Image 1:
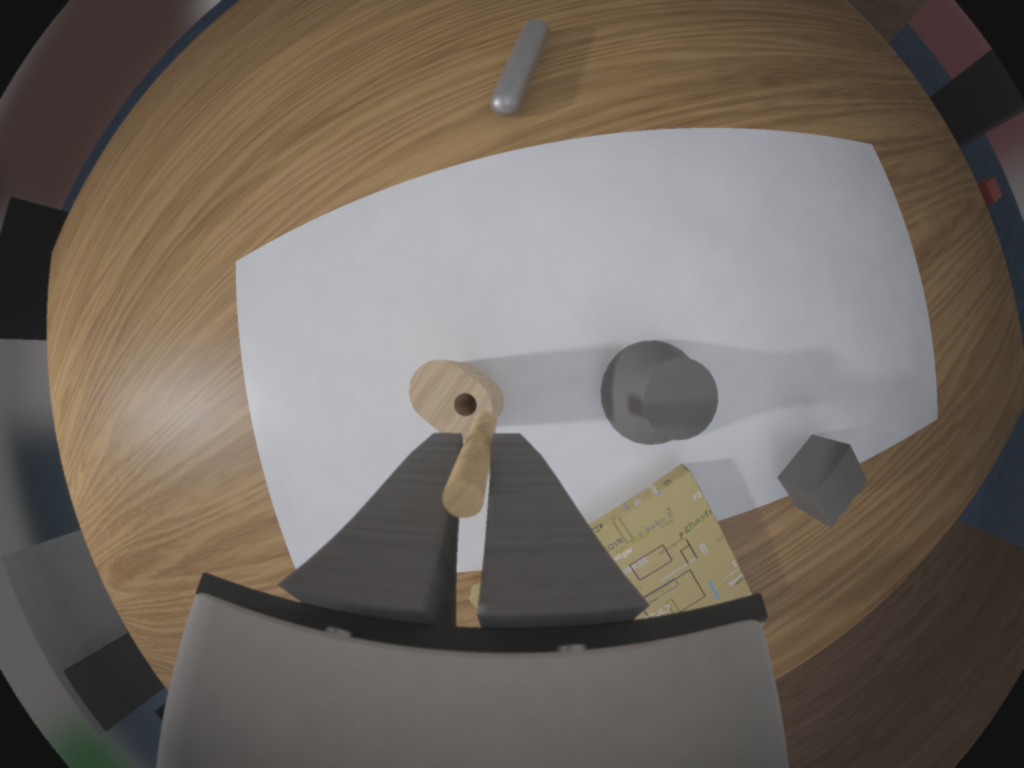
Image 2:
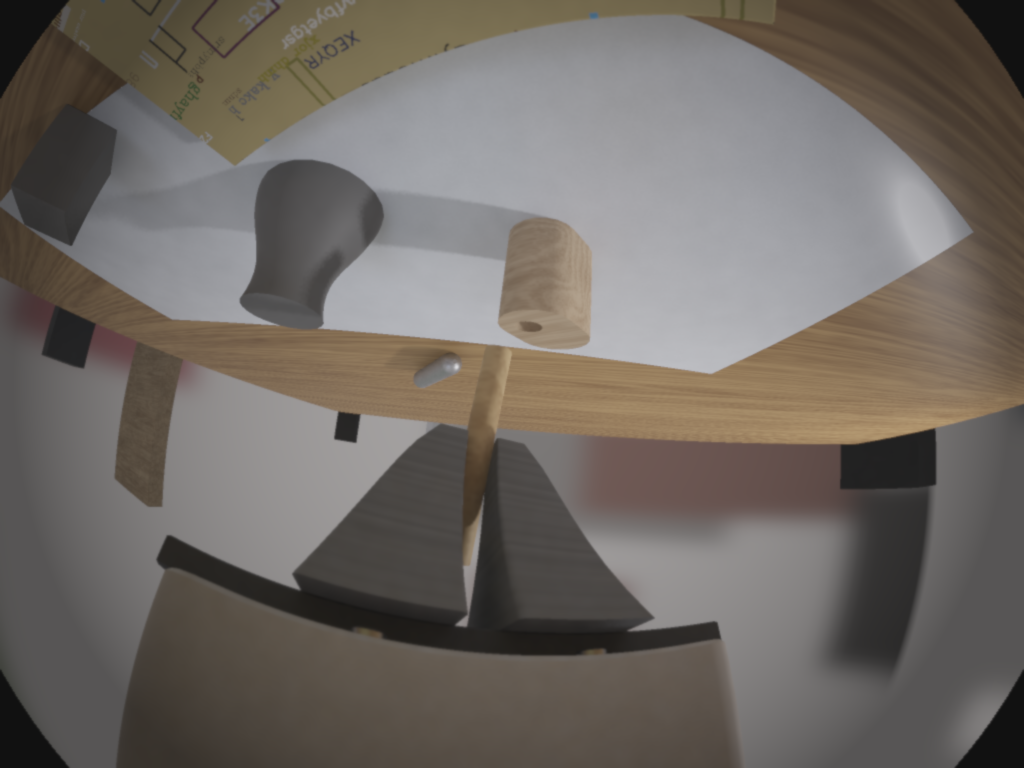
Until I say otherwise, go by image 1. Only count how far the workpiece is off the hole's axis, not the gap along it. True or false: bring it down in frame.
False
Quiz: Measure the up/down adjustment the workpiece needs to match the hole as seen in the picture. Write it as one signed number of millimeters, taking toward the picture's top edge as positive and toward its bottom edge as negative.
+5 mm
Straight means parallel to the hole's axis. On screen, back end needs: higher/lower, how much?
Higher, 6°
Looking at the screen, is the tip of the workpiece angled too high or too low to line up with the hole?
Too high
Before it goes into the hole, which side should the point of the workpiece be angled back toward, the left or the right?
It should be angled back toward the right.
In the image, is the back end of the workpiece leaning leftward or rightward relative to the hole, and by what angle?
Rightward, 6°
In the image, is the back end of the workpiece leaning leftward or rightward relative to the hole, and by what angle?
Rightward, 6°
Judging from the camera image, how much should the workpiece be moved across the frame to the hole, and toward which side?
9 mm toward the left
